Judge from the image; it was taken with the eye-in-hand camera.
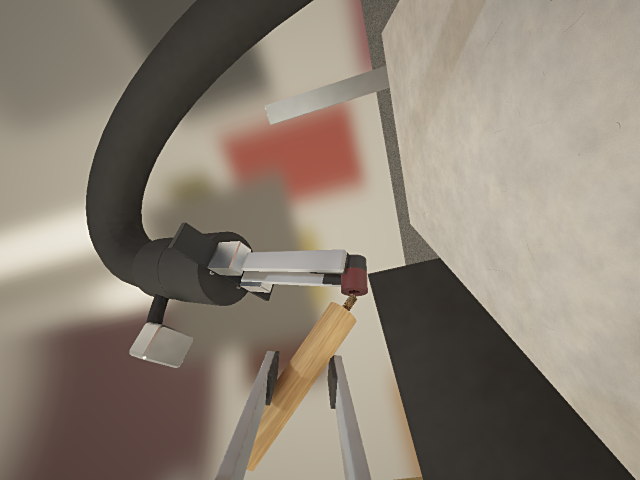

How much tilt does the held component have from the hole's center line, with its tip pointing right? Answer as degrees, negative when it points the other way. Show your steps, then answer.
Tip at (353, 296)
50 mm back along its center line: (308, 362)
If it were straight, that would be at (355, 381)
The difference has a component of 47.1 px left
At about 1.72 px/mm, that's 47.1 / 1.72 = 27.4 mm
Its tail end leans asin(27.4 / 50) = 33° that way, so its tip points right
Answer: 33
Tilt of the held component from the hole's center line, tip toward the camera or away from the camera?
away
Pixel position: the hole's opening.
(354, 292)
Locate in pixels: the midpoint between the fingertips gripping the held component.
(303, 365)
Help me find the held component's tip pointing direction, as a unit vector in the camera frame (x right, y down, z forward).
[0.60, -0.69, 0.42]
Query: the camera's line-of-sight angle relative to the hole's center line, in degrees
71 deg
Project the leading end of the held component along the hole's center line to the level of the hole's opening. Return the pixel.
(353, 292)
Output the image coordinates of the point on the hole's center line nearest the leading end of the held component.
(354, 296)
